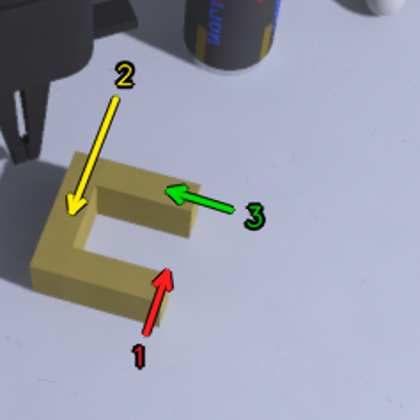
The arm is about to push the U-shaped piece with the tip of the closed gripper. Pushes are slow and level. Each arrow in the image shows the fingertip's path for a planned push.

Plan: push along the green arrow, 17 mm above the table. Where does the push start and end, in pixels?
From (231, 209) to (169, 190)

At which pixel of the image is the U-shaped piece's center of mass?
(106, 235)

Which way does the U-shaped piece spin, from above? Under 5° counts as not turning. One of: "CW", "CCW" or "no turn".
CCW
